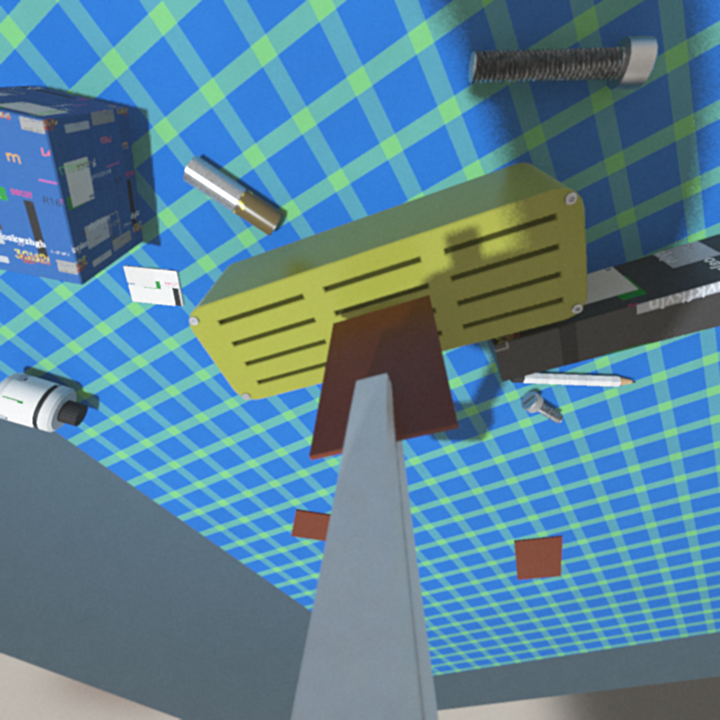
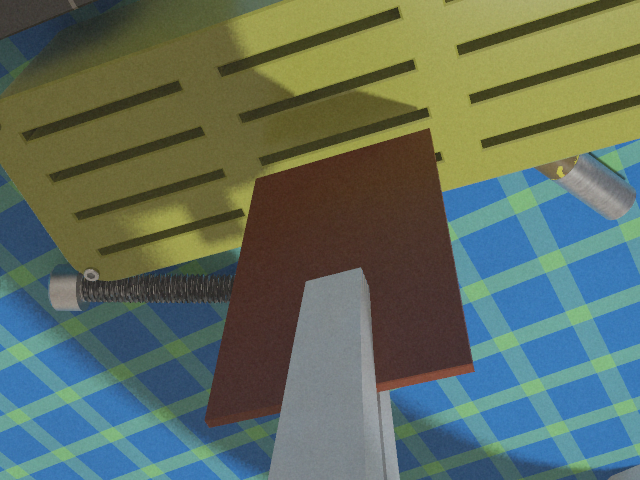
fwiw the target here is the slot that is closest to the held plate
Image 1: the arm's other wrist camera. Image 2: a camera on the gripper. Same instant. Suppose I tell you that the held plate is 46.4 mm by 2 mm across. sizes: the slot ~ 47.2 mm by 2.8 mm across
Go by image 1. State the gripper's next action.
It's lined up and straight, so guide it straight in.
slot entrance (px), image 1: (380, 300)
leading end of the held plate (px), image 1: (380, 311)
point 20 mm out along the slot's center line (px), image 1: (380, 321)
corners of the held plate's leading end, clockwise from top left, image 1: (333, 323), (429, 294), (430, 298), (334, 326)
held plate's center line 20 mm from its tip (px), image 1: (380, 334)
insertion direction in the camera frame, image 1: [0.03, -0.58, 0.81]
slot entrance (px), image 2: (342, 138)
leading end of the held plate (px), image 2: (341, 156)
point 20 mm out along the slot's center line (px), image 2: (341, 177)
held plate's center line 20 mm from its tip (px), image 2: (340, 199)
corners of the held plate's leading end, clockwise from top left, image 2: (255, 178), (429, 127), (431, 134), (258, 184)
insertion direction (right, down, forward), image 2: [0.04, -0.58, 0.81]
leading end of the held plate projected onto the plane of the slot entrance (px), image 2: (341, 138)
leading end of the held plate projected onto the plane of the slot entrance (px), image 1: (380, 300)
